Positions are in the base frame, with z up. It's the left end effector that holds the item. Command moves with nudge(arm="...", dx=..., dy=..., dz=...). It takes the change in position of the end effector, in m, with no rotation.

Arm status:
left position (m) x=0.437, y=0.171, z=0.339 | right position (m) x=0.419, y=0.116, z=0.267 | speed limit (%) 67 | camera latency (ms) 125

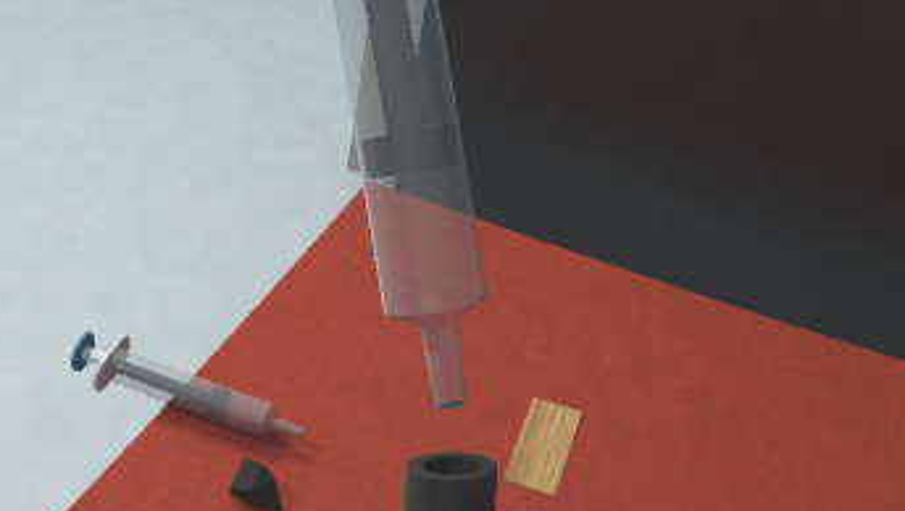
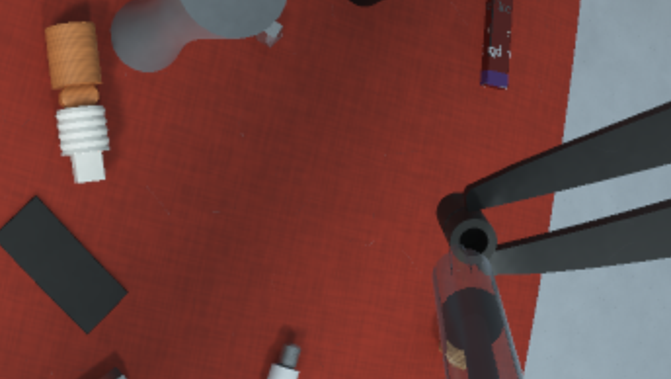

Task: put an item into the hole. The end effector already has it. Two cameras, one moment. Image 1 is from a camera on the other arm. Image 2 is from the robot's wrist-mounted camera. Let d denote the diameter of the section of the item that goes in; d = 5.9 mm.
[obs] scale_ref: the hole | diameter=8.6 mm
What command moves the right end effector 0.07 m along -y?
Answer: nudge(arm="right", dx=0.000, dy=-0.070, dz=0.000)
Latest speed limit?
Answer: 67%
